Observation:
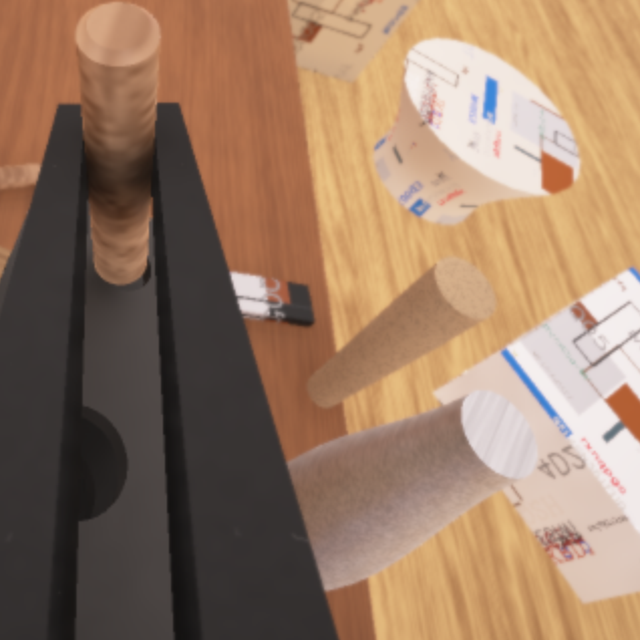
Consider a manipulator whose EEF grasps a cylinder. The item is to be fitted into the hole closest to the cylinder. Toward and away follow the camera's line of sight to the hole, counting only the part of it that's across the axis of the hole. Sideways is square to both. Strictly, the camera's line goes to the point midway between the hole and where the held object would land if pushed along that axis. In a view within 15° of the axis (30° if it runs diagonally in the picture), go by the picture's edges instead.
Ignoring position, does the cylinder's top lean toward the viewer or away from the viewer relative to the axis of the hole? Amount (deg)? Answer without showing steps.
toward, 15°

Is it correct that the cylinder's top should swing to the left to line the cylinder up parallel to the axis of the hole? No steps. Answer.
no

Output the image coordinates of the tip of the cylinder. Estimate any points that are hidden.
(120, 263)

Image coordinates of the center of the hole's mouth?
(125, 265)

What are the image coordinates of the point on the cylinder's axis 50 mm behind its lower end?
(118, 121)

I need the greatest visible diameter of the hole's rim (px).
55 px

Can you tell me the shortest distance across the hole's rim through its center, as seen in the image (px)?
45 px

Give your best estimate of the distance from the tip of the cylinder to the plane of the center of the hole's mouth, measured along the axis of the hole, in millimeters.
2.4 mm

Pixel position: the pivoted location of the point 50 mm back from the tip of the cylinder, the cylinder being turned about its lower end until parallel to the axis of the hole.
(222, 103)

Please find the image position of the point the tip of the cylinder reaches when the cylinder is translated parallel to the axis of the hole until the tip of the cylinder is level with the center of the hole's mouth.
(116, 268)
